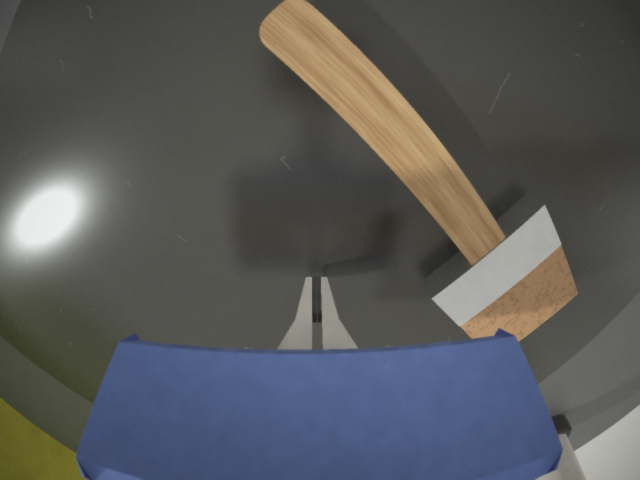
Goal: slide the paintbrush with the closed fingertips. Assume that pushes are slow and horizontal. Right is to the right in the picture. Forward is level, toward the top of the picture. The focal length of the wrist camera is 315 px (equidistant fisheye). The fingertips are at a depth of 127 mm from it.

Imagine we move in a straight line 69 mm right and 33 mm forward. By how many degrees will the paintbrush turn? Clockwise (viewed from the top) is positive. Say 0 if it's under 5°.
17

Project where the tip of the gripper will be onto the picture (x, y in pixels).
[490, 208]

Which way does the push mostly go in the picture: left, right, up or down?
right

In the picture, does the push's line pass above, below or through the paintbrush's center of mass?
Above it

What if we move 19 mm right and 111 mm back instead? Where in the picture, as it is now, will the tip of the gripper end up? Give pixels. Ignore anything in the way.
[346, 415]
